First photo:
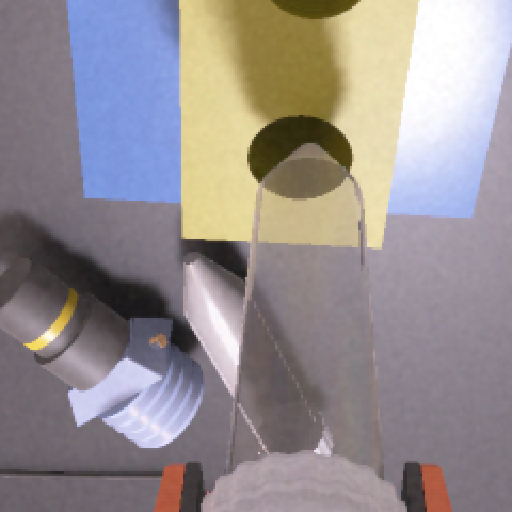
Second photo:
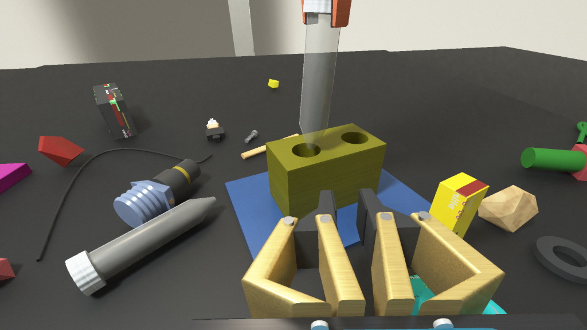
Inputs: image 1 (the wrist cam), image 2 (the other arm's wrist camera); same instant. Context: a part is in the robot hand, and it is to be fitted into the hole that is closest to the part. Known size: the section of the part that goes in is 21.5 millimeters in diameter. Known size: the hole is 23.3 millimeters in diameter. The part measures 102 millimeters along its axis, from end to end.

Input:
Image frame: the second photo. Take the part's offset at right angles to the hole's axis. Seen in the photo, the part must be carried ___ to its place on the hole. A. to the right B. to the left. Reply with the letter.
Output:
B

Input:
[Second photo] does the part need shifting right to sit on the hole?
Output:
no

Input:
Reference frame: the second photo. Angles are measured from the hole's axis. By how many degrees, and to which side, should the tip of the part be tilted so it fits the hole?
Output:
4° to the right

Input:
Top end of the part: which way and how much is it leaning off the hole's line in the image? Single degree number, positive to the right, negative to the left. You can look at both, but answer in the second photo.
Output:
4°

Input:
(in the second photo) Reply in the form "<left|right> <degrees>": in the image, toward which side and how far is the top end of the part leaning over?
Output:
right 4

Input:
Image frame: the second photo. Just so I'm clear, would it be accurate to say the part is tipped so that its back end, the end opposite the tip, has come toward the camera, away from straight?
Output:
No

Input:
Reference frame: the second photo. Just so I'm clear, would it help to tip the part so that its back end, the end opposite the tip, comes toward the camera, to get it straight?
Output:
Yes
